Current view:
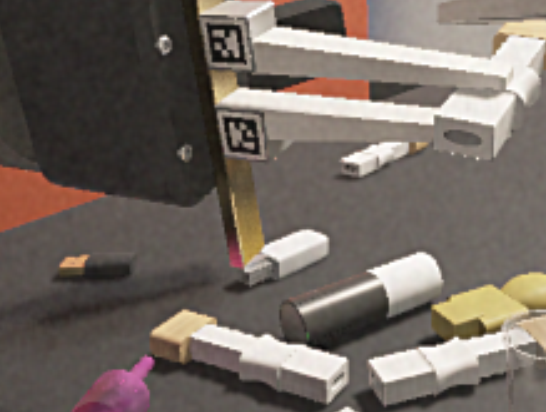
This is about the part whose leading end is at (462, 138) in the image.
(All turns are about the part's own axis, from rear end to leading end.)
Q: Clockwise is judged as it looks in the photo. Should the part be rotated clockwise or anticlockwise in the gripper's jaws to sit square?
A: Anticlockwise

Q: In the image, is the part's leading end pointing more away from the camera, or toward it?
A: Toward

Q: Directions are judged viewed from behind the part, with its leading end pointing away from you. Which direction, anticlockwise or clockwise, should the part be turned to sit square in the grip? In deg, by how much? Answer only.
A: Clockwise, 5°
